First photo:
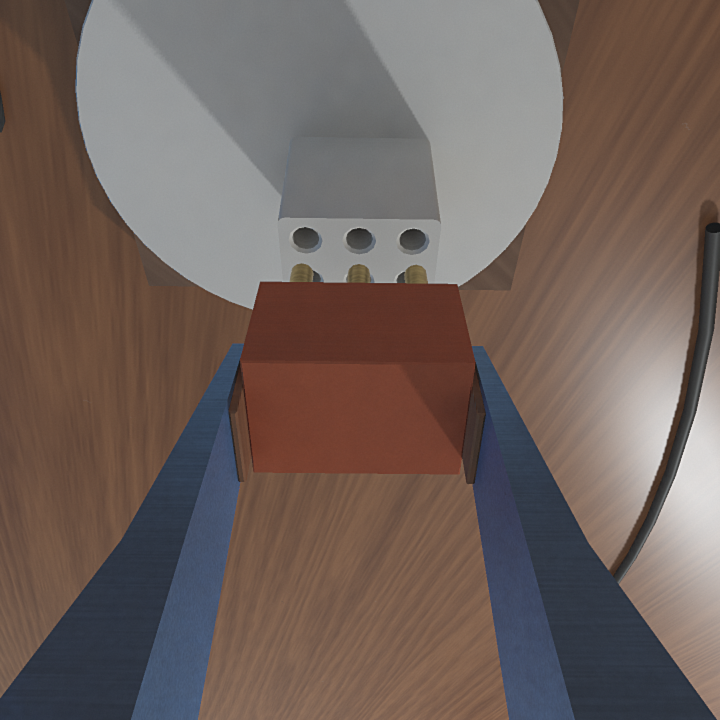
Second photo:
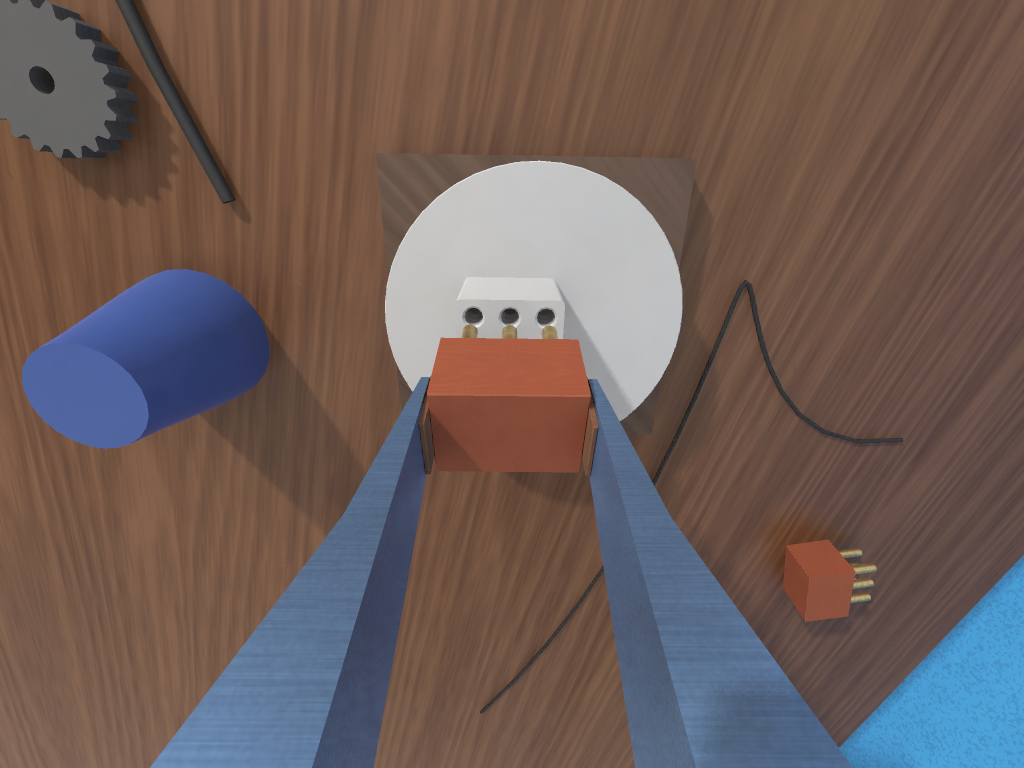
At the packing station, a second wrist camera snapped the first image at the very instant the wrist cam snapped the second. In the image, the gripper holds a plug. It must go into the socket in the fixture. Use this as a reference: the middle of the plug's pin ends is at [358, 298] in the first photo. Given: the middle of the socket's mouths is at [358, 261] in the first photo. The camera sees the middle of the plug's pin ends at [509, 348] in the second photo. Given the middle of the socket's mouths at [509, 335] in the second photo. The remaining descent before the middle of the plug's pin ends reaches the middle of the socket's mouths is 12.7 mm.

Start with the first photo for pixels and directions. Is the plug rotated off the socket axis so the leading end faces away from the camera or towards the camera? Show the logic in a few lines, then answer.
Leading end at [358, 298]
30 mm back along its center line: [357, 384]
If it were straight, that would be at [357, 406]
The difference has a component of 20.0 px towards the camera
At about 3.47 px/mm, that's 20.0 / 3.47 = 5.8 mm
Its rear end leans asin(5.8 / 30) = 11° that way, so its leading end points away from the camera
Answer: Away
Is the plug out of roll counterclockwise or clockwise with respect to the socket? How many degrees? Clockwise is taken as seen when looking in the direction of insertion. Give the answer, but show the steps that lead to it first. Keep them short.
Across its leading end, its midline runs from [295, 297] to [421, 299]
Matched to the socket, that would run from [295, 297] to [421, 299]
So it's rolled about 0°
Answer: 0°
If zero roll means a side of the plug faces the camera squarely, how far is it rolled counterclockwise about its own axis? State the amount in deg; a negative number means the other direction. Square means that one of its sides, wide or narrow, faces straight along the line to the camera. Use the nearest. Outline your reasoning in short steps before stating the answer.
Across its leading end, its midline runs from [295, 297] to [421, 299]
Square to the camera, that would run from [295, 297] to [421, 299]
So it's rolled about 0°
Answer: 0
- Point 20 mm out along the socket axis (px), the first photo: [358, 322]
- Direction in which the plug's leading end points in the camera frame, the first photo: [0.00, -0.59, 0.81]
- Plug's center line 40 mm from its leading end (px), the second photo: [508, 435]
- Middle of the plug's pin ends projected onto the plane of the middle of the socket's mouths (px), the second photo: [509, 335]
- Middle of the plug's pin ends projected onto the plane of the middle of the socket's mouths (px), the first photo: [358, 261]
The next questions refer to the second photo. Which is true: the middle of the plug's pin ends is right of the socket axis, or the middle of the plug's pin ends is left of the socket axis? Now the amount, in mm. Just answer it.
0.0 mm
